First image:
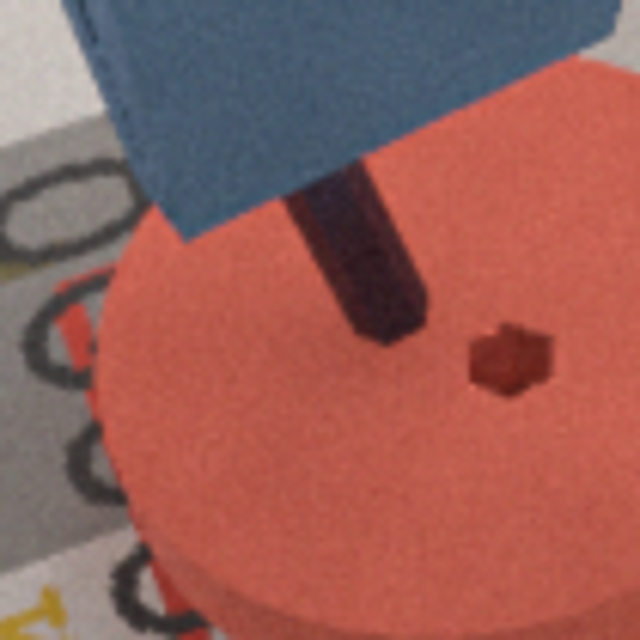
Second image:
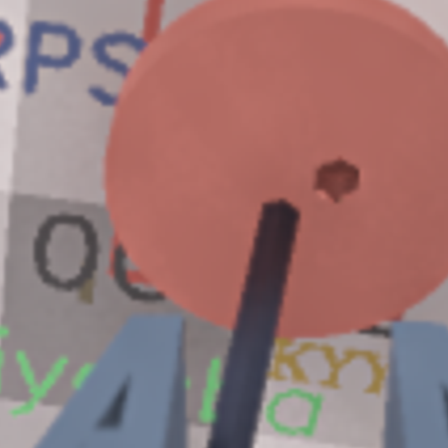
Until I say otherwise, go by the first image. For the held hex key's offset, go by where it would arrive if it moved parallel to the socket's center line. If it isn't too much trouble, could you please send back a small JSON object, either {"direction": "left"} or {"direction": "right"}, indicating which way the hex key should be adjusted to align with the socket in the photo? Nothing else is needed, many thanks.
{"direction": "right"}
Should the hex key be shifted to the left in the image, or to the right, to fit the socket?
It should be shifted to the right.
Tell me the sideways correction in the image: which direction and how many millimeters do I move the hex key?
Right, 4.8 mm
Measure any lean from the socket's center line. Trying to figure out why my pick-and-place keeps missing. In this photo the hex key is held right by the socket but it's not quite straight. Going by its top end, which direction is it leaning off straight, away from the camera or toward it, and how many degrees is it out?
Away from the camera, 5°
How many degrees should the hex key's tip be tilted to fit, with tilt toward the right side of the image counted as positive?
-10°
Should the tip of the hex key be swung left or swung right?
It should be swung left.
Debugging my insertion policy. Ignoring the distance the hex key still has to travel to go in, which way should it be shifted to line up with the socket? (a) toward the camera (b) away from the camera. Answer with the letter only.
a
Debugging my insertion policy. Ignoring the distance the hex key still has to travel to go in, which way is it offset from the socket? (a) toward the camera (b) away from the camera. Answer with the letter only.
b
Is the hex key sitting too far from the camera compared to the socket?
Yes
